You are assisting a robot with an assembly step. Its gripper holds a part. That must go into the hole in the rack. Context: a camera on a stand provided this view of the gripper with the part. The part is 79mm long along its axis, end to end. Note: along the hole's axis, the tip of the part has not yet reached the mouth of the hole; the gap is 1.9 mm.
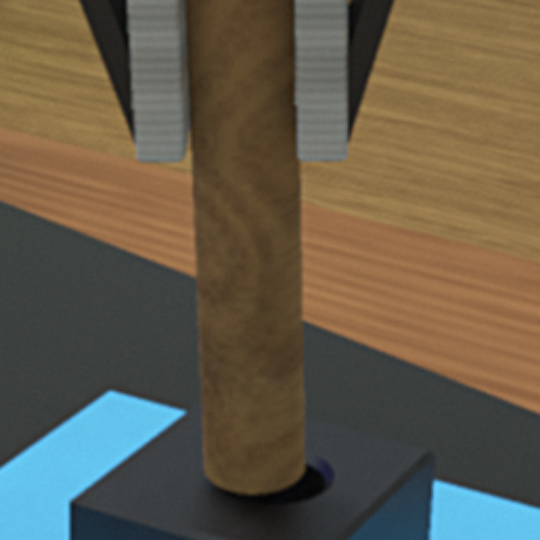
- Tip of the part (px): (254, 466)
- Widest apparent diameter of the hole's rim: 107 px
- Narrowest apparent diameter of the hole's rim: 51 px
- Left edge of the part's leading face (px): (204, 466)
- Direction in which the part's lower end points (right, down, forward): [0.03, 0.87, 0.50]
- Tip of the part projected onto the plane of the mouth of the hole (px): (254, 478)
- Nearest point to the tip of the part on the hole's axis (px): (272, 461)
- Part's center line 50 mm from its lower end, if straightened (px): (265, 115)
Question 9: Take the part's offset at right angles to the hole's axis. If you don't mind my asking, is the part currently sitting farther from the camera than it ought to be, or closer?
closer
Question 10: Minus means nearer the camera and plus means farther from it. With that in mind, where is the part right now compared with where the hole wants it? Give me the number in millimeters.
-1.4 mm
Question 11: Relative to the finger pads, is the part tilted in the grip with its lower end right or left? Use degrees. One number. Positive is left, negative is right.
0
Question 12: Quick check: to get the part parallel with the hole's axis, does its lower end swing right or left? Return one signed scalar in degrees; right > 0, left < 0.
-3
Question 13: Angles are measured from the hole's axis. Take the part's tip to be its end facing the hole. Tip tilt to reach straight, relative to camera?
4° toward the camera.
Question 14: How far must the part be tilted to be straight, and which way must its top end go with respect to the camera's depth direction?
4 degrees, top end away from the camera
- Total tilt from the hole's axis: 5 deg
